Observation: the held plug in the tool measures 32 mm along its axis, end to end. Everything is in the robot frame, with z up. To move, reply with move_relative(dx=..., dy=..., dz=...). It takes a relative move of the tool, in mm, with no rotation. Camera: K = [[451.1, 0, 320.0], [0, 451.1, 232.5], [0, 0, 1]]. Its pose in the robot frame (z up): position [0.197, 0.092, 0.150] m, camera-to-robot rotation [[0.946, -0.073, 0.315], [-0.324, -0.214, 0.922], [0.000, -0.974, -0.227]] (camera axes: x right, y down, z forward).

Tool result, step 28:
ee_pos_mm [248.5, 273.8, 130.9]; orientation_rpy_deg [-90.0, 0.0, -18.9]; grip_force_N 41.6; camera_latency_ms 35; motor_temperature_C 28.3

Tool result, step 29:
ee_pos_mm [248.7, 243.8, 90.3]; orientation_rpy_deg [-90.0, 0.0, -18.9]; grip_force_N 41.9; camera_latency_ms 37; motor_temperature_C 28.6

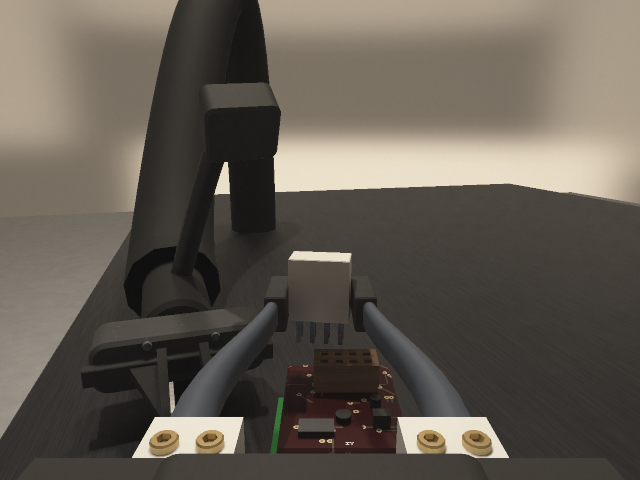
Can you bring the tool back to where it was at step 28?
move_relative(dx=-0.2, dy=30.0, dz=40.6)
